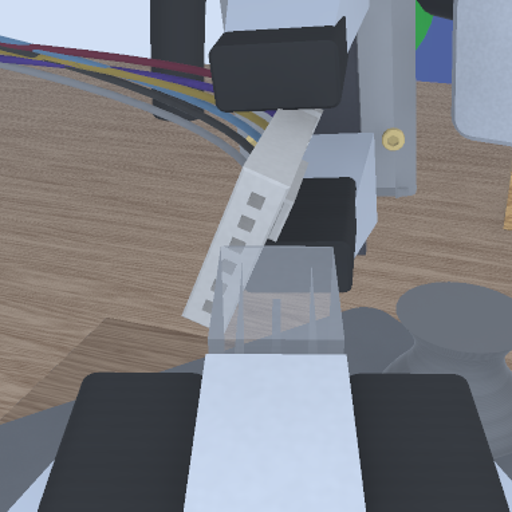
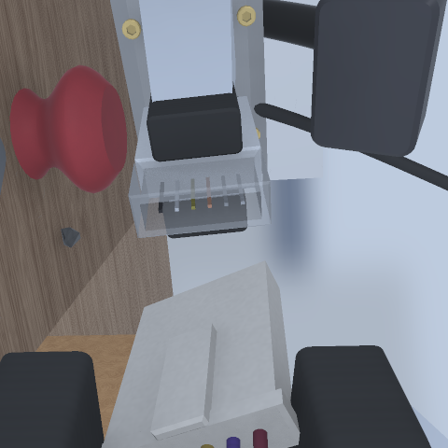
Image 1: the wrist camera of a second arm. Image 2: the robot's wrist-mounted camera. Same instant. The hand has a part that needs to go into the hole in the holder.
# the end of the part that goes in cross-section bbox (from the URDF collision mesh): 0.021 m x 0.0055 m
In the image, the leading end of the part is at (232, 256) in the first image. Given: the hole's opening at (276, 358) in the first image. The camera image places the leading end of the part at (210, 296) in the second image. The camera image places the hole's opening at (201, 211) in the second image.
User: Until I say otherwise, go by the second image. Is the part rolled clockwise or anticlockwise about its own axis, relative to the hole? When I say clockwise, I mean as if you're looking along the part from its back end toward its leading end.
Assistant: Anticlockwise
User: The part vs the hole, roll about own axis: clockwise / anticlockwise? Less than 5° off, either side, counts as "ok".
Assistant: Anticlockwise
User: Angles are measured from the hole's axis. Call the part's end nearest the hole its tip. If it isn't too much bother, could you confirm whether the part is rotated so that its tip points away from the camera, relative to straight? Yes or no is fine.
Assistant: Yes
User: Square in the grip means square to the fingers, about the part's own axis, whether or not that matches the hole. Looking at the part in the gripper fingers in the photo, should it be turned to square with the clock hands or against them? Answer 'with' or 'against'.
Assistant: with
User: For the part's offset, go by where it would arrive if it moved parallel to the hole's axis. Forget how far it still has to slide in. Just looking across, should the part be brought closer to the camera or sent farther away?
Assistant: closer
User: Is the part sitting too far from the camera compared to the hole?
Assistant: Yes
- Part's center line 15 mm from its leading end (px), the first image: (257, 203)
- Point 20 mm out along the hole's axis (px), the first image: (277, 243)
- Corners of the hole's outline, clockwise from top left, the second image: (139, 204), (260, 191), (262, 219), (145, 230)
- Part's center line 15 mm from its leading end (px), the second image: (203, 363)
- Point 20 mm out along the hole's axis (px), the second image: (205, 288)
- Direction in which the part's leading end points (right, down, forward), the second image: [0.07, -0.46, 0.89]
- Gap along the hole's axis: 16.6 mm
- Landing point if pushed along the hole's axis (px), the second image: (206, 233)
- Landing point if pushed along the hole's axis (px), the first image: (221, 355)
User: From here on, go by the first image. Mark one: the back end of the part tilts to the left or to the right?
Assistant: right
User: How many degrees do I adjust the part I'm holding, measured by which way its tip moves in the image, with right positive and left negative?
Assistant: 9.6°
